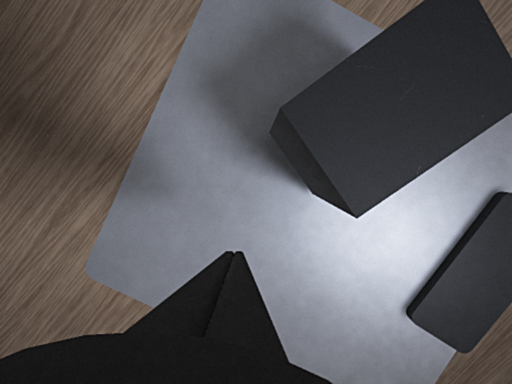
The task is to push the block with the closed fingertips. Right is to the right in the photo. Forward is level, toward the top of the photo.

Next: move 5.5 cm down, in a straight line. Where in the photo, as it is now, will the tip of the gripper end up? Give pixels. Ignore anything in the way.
[240, 231]

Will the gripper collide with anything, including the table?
No.

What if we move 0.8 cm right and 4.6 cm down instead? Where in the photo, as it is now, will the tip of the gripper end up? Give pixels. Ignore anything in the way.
[250, 235]

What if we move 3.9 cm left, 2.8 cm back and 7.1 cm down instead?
[195, 258]

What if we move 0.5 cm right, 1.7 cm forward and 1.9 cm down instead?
[245, 220]

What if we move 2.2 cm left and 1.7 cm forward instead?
[191, 228]
